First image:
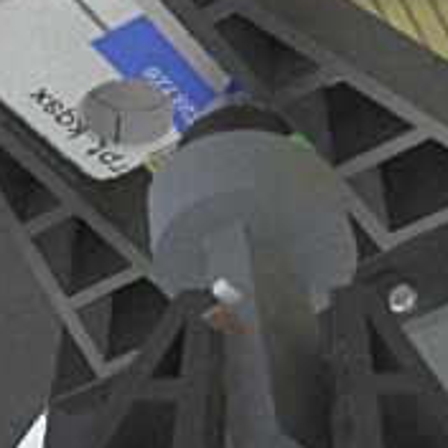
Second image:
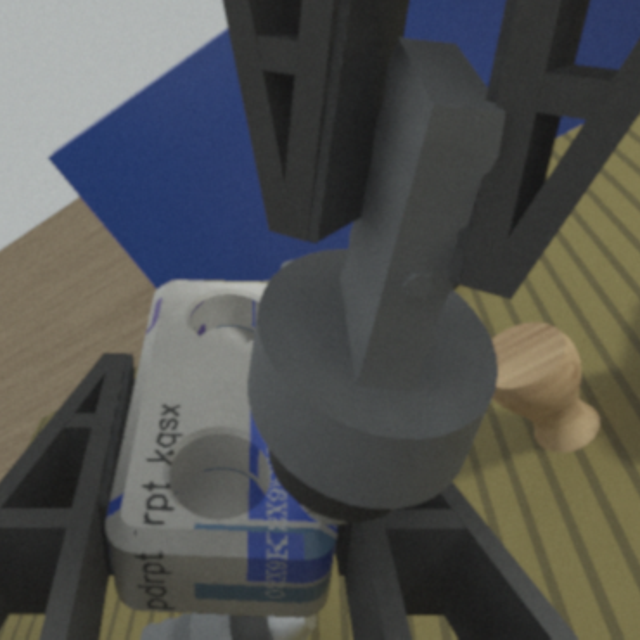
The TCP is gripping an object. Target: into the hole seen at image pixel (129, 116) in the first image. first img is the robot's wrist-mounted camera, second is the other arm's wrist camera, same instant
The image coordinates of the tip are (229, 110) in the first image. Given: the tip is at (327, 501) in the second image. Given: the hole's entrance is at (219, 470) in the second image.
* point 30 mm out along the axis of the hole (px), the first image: (120, 273)
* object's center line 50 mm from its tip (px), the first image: (281, 393)
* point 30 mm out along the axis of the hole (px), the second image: (217, 304)
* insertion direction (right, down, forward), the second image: [0.01, 0.85, 0.53]
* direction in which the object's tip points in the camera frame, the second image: [-0.09, 0.83, 0.55]
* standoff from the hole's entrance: 2.1 mm
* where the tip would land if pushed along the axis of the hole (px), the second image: (326, 511)
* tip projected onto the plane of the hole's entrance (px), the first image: (229, 101)
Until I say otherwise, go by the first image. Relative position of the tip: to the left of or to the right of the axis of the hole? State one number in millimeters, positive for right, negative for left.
15.3
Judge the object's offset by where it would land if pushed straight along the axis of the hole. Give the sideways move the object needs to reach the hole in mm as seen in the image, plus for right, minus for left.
-15.3 mm
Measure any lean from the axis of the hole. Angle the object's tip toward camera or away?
toward
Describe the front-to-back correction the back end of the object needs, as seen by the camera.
Leaning away from the camera
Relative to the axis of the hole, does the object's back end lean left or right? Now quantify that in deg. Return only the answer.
right, 4.9°
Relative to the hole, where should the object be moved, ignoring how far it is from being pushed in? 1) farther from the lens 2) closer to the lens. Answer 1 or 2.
1
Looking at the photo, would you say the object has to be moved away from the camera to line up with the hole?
Yes
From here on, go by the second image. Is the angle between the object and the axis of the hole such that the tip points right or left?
left
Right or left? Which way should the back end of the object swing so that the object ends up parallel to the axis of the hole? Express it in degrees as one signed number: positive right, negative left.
-5.5
